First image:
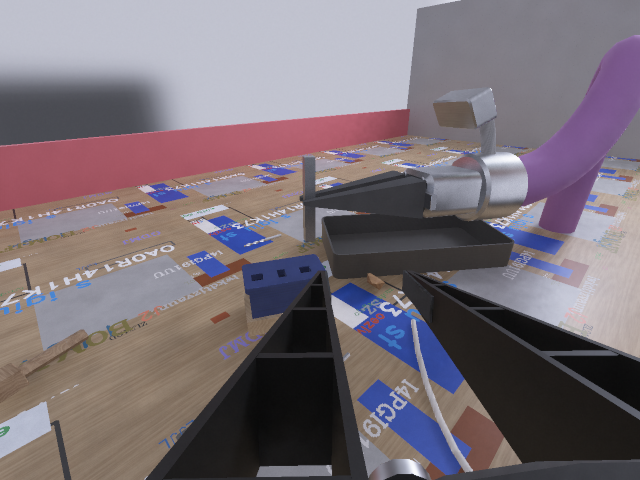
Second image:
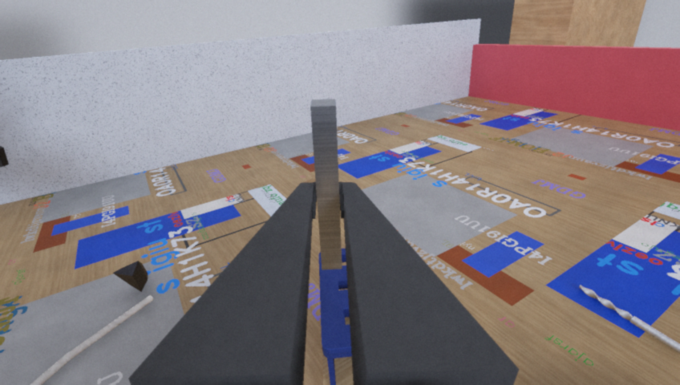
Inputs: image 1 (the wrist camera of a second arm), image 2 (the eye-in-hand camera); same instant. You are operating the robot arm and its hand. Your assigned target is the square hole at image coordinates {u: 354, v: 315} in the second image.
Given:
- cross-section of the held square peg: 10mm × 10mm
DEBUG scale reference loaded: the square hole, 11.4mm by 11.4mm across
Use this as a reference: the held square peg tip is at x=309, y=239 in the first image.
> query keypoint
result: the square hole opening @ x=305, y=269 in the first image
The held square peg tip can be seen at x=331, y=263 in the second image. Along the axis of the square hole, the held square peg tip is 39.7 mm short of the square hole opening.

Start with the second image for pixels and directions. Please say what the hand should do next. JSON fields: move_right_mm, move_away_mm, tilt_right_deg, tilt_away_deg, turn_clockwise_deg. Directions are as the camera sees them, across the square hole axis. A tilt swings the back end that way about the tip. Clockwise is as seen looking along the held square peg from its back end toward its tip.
{"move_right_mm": 9.9, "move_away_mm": 3.4, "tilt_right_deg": -2, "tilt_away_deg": 2, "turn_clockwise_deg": -3}
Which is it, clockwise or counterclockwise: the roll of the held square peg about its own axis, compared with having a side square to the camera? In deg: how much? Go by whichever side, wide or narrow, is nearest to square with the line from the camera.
1 degree clockwise
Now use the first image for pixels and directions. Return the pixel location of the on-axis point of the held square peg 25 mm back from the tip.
x=309, y=216
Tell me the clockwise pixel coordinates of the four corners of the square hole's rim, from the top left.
x=298, y=267, x=308, y=265, x=311, y=271, x=301, y=272
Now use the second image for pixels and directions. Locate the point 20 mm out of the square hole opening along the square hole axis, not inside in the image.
x=352, y=287
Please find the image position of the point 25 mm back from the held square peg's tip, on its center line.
x=329, y=221
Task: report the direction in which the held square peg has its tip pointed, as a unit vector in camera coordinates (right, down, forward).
[0.03, 0.89, 0.46]
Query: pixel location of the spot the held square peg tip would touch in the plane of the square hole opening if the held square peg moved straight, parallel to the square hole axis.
x=337, y=321
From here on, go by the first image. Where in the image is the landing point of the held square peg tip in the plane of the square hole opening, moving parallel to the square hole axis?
x=310, y=273
